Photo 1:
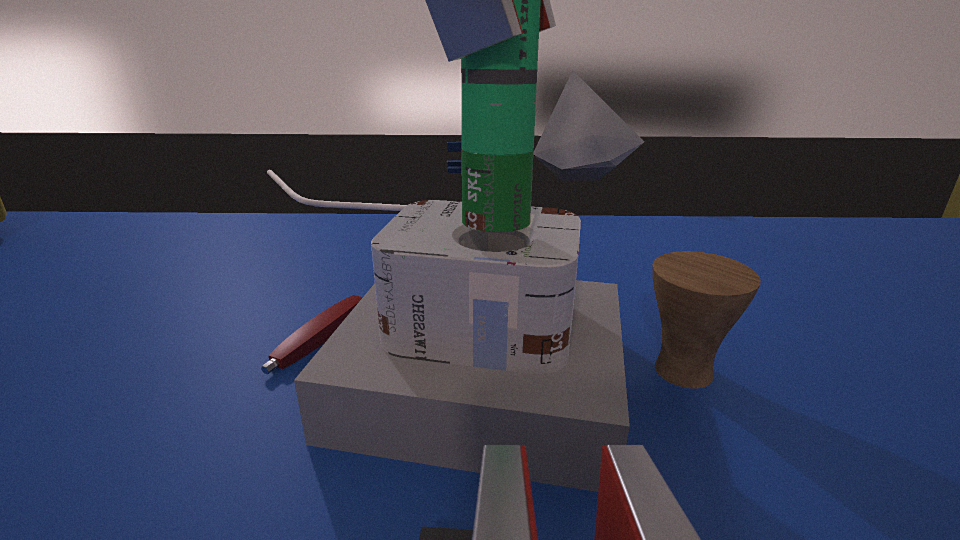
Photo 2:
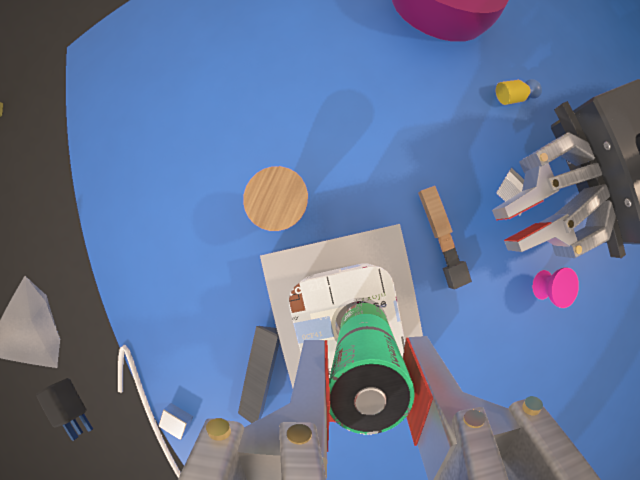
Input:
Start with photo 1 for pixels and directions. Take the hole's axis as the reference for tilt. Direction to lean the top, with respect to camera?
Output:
Toward the camera.
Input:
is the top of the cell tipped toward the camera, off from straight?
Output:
no
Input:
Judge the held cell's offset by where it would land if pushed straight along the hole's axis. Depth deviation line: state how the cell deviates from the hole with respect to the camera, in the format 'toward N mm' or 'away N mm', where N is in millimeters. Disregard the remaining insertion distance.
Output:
toward 2.1 mm
